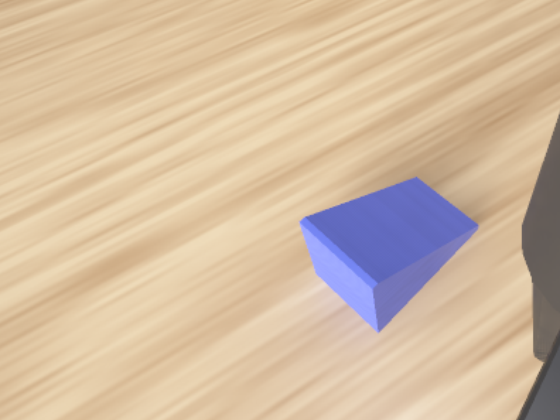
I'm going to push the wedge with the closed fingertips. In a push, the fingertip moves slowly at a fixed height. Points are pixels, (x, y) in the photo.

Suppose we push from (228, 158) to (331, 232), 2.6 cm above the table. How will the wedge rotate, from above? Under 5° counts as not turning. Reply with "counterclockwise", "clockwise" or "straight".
counterclockwise

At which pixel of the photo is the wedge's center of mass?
(383, 248)
